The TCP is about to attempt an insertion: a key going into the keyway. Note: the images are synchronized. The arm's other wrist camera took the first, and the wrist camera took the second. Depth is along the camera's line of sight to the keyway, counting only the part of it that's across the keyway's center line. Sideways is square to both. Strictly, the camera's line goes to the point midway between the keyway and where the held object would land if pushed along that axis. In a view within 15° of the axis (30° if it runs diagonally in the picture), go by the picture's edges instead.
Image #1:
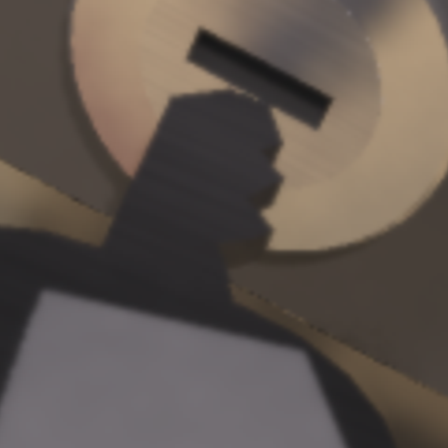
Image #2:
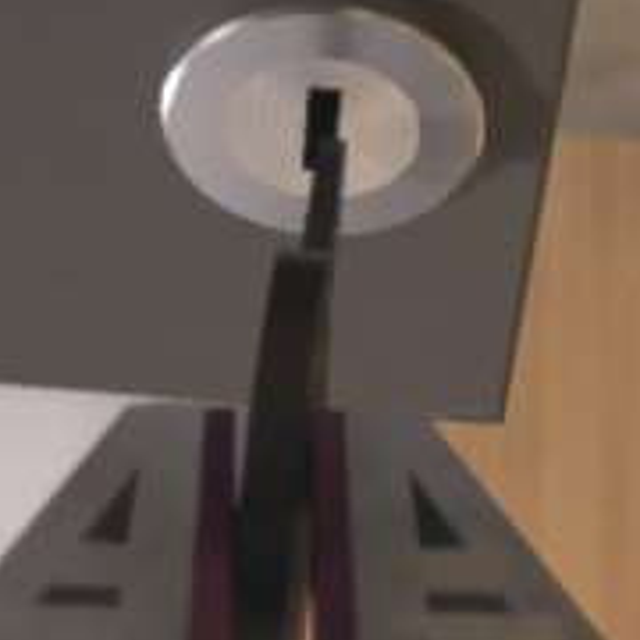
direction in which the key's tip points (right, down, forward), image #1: [0.17, -0.58, 0.80]
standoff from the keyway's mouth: 2.1 mm
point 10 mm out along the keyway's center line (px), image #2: (315, 239)
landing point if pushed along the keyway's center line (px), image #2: (334, 129)
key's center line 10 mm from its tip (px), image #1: (204, 208)
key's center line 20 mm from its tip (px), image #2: (303, 362)
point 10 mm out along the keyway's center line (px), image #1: (197, 171)
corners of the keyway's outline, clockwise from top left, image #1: (199, 25), (334, 97), (317, 131), (184, 59)

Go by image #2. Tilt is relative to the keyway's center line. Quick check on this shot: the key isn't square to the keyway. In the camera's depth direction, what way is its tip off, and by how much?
Away from the camera, 6°
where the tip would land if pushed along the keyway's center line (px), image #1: (256, 92)

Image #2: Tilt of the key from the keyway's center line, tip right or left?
right

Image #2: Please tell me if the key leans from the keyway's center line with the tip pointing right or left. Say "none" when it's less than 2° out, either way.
right
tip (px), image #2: (333, 150)
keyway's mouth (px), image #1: (259, 78)
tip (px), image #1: (244, 110)
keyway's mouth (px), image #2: (321, 129)
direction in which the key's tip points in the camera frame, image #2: [0.13, -0.52, 0.84]

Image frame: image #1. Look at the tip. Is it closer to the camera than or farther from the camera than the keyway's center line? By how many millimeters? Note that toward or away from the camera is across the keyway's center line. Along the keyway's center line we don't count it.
0.8 mm farther

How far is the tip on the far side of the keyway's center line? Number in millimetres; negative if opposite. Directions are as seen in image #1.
+0.8

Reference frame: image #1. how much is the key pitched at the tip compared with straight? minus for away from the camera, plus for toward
-4°
